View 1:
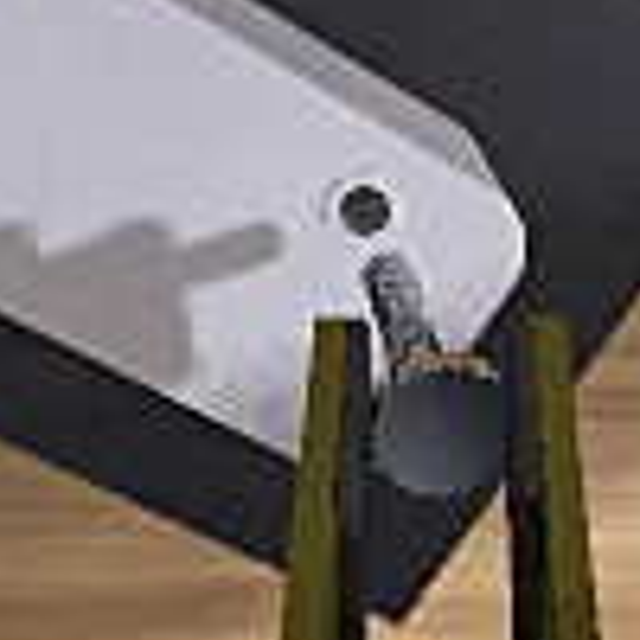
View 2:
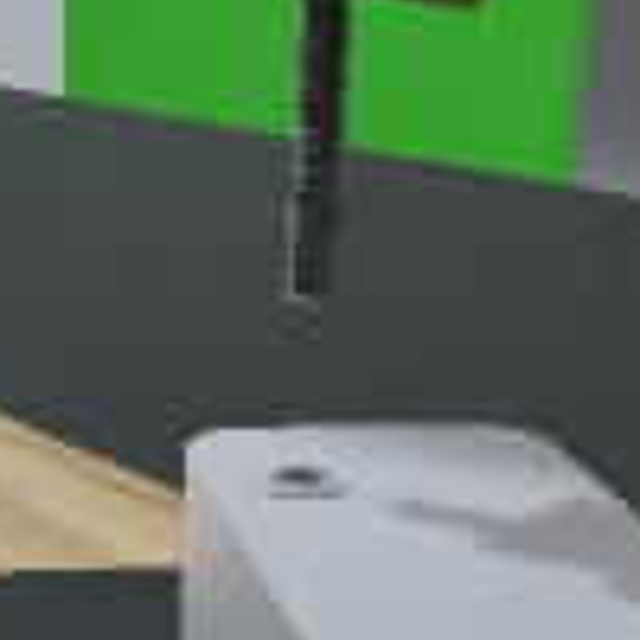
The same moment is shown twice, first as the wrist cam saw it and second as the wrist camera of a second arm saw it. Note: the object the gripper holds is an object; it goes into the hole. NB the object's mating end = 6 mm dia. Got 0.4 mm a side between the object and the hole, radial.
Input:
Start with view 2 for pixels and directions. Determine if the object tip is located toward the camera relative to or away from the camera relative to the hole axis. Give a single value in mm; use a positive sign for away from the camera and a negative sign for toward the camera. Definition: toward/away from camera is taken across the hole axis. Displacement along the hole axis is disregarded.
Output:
0
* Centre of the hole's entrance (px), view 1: [364, 211]
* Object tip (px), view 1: [386, 274]
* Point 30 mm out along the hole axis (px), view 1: [398, 305]
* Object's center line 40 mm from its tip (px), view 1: [443, 431]
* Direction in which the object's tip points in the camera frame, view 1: [-0.17, -0.43, 0.89]
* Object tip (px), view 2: [312, 298]
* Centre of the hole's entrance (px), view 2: [301, 476]
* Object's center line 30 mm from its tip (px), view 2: [326, 7]
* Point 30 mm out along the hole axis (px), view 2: [315, 206]
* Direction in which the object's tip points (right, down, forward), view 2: [-0.05, 0.91, 0.40]
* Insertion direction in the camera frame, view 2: [-0.05, 0.91, 0.40]
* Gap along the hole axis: 20 mm
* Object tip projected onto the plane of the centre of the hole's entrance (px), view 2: [303, 476]
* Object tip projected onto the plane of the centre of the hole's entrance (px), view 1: [364, 213]

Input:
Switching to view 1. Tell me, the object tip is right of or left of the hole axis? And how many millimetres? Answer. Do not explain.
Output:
0 mm
